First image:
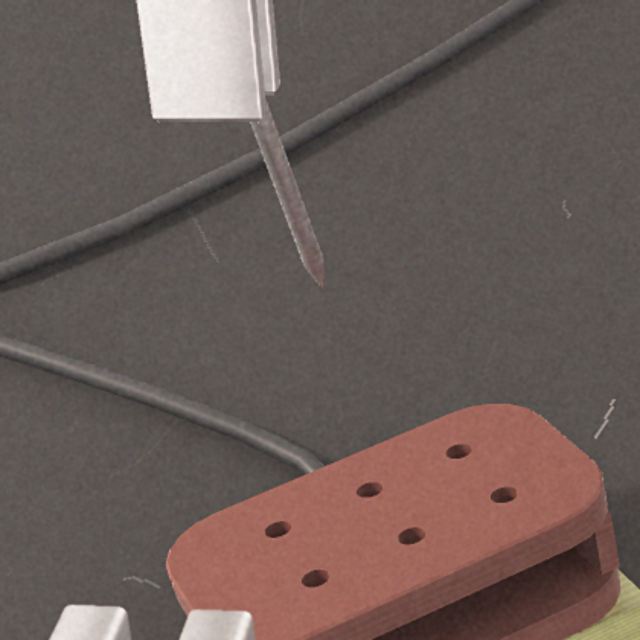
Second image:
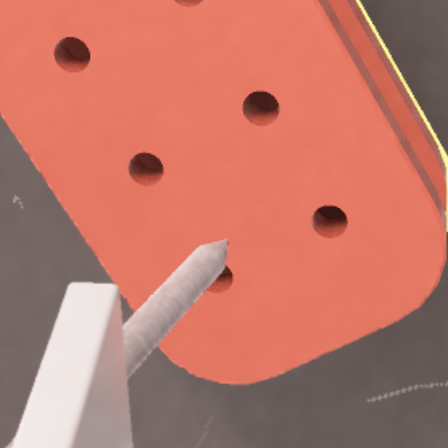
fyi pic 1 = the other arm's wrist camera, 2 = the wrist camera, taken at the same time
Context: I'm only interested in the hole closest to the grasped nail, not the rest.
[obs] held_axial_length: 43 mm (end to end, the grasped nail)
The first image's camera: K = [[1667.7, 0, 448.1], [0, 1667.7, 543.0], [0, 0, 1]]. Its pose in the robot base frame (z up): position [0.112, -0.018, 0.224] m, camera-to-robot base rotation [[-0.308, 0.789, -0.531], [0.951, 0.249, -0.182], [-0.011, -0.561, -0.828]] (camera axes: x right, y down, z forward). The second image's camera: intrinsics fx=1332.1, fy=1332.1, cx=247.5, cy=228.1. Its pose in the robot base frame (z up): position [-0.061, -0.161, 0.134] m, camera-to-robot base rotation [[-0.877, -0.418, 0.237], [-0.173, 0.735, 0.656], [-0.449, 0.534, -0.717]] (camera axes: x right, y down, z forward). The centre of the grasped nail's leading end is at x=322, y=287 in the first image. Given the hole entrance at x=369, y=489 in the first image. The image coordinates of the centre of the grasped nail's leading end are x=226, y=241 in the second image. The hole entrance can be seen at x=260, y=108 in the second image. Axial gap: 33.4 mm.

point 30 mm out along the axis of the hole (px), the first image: x=322, y=313
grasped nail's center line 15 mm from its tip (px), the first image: x=290, y=199
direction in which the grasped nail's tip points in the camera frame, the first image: [0.23, 0.66, 0.71]
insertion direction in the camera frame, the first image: [0.19, 0.80, 0.58]
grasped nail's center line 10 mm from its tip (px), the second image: x=183, y=287
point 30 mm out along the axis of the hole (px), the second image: x=217, y=218
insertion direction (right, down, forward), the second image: [0.14, -0.40, 0.90]
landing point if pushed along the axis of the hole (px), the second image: x=272, y=114
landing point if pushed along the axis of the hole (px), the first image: x=374, y=484

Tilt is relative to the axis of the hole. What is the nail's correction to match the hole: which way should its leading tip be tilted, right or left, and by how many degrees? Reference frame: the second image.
Left, 11 degrees

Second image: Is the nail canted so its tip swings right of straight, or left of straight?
Right

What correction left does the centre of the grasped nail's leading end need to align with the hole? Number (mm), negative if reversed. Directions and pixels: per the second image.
+1

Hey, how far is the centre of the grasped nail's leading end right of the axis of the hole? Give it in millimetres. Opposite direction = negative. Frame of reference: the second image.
+1

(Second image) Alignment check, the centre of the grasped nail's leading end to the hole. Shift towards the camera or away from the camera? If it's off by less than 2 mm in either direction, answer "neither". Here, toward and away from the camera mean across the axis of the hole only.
neither

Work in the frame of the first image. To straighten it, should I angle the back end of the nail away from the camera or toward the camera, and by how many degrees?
Away from the camera, 10 degrees
